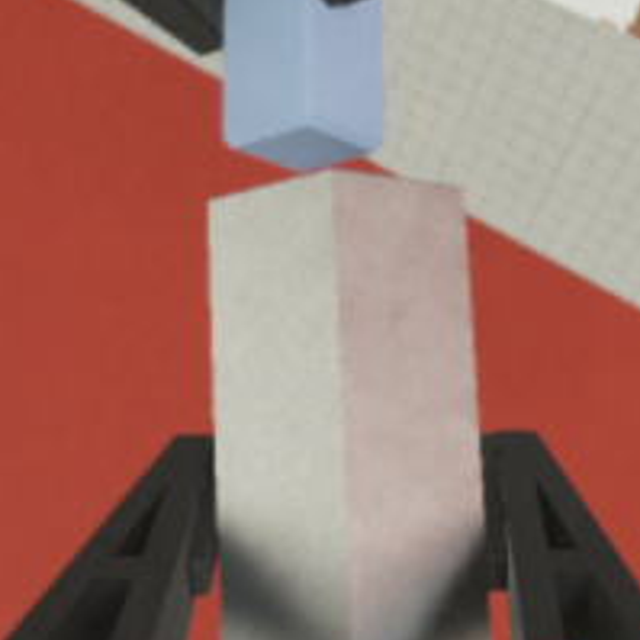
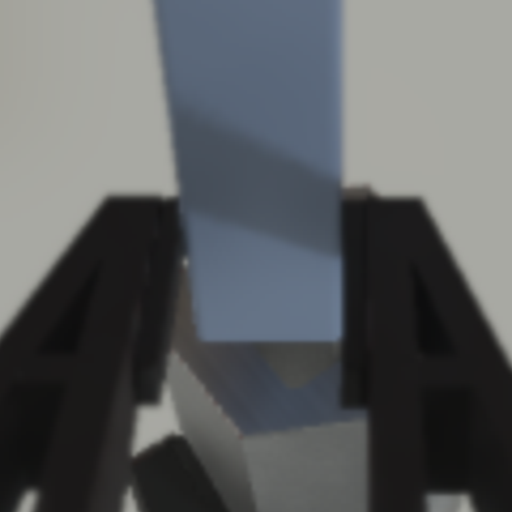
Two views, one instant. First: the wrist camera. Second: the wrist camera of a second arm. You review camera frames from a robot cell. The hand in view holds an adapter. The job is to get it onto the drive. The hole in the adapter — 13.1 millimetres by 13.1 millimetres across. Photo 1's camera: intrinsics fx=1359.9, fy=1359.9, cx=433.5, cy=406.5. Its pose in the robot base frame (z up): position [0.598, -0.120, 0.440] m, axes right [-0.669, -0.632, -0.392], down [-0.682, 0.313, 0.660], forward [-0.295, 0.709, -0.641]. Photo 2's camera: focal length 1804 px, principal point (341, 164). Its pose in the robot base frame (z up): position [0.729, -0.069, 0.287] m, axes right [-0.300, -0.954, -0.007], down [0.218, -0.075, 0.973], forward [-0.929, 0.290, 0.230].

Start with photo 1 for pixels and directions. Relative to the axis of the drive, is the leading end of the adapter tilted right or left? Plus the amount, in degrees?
Left, 2 deg

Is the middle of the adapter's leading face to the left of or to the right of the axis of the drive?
Right

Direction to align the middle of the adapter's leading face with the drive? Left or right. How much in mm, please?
Left, 3.8 mm

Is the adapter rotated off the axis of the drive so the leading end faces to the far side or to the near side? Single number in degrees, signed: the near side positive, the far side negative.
-2
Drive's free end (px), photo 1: (304, 150)
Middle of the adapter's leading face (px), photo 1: (340, 215)
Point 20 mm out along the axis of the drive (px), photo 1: (304, 333)
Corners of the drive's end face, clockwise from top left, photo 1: (232, 147), (308, 125), (375, 152), (300, 172)
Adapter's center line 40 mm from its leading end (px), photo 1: (357, 595)
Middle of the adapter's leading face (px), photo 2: (308, 304)
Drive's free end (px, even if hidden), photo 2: (271, 284)
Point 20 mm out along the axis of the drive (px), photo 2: (277, 388)
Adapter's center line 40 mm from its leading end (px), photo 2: (331, 484)
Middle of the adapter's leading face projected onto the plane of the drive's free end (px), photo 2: (306, 264)
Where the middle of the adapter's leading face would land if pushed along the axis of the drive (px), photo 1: (339, 149)
